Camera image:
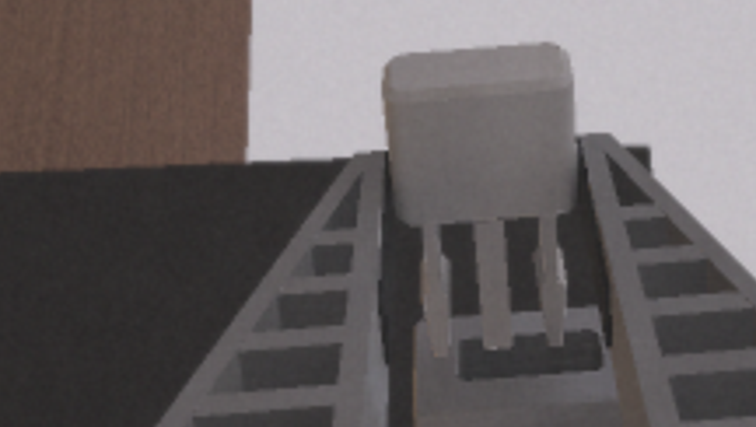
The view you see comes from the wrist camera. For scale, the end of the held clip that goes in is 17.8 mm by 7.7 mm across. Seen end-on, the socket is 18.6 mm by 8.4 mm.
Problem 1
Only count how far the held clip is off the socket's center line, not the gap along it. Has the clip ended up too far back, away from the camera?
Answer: Yes
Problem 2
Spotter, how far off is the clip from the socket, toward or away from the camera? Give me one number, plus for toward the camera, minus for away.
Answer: -1.9 mm
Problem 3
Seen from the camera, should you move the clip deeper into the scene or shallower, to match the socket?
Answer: Shallower
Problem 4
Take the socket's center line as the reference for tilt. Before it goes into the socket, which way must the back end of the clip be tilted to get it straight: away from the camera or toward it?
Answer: The back end must be tilted 4° away from the camera.
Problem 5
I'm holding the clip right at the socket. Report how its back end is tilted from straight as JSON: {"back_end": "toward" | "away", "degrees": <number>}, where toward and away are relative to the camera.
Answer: {"back_end": "toward", "degrees": 4}
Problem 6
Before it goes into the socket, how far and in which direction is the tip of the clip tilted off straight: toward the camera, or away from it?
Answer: 4° away from the camera
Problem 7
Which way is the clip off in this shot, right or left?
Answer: It's off to the left.
